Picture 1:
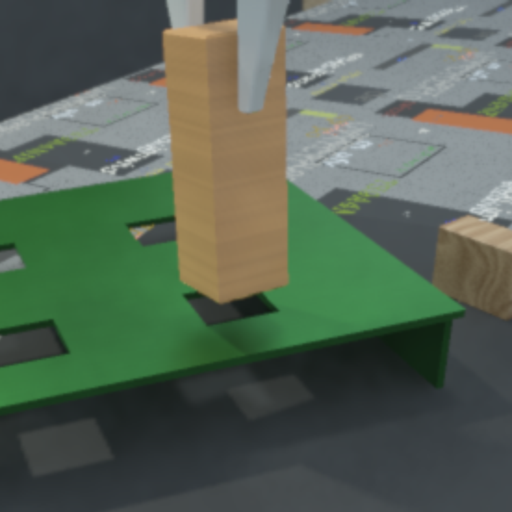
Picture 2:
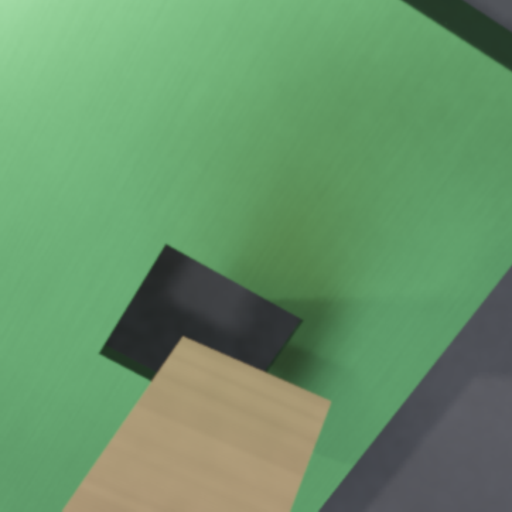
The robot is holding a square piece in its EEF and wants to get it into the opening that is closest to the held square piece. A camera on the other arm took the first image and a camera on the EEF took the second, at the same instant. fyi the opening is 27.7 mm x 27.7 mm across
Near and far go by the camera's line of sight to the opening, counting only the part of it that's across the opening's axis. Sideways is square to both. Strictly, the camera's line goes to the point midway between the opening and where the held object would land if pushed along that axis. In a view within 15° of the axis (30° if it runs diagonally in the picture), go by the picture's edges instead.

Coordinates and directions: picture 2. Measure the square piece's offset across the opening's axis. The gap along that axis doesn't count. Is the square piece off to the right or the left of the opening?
It's off to the right.
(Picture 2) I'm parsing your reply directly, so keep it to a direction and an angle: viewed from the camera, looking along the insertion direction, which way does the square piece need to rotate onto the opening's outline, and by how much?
clockwise 9°
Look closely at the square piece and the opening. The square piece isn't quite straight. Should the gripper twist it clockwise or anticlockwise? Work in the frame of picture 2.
clockwise
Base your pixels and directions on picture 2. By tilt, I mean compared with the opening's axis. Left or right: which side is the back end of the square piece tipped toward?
Left
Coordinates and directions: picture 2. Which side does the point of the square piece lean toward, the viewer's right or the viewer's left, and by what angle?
The viewer's right, 5°
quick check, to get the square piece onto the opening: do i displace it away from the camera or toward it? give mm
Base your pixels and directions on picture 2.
toward the camera, 5 mm
